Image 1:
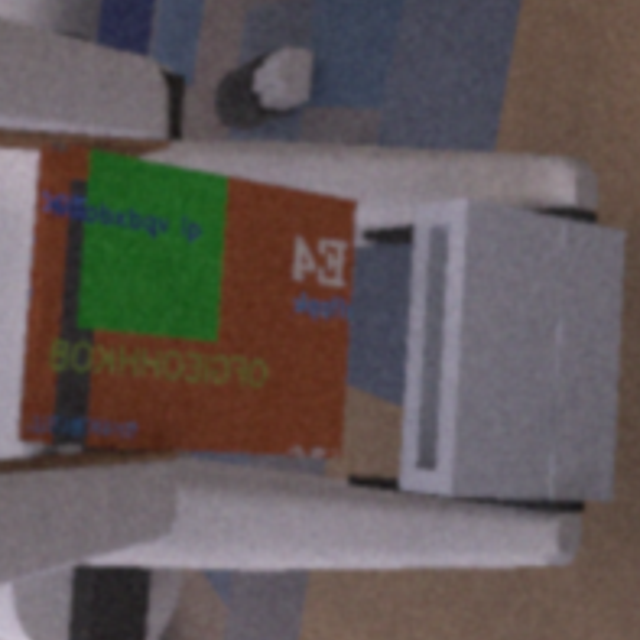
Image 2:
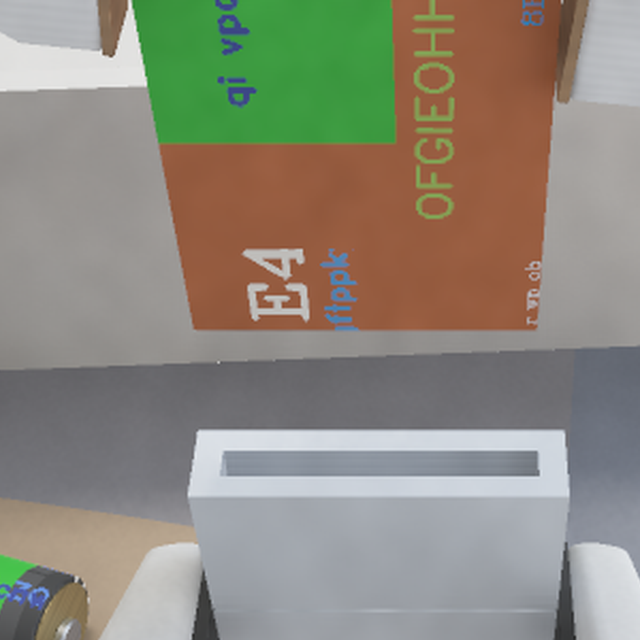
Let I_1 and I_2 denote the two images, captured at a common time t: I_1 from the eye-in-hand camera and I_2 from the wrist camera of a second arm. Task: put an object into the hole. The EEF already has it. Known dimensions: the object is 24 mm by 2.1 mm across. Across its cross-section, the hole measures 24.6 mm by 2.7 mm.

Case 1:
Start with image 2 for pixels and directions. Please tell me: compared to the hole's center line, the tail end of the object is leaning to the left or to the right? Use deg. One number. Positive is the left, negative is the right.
0
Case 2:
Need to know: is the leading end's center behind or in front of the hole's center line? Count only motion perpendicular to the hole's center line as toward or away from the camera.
Behind
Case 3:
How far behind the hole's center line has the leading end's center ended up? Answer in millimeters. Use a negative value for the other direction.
+1.4
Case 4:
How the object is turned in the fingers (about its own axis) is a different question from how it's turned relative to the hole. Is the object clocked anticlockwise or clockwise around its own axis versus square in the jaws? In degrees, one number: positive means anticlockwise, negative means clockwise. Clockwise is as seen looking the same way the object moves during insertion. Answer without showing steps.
0
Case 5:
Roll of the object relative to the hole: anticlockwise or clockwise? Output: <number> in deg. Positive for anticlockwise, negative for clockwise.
0
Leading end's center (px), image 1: (343, 328)
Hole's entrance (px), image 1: (432, 346)
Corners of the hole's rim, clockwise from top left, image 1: (429, 225), (449, 222), (435, 471), (416, 469)
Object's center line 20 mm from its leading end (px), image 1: (161, 307)
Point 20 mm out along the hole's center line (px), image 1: (271, 327)
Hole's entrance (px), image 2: (380, 463)
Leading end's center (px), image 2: (365, 322)
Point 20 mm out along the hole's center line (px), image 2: (368, 247)
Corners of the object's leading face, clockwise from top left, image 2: (197, 312), (535, 313), (536, 332), (194, 332)
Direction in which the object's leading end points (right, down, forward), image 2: [0.00, 0.60, 0.80]
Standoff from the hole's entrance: 12.7 mm
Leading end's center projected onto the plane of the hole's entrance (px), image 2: (373, 450)
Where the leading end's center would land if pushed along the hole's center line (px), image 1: (442, 341)
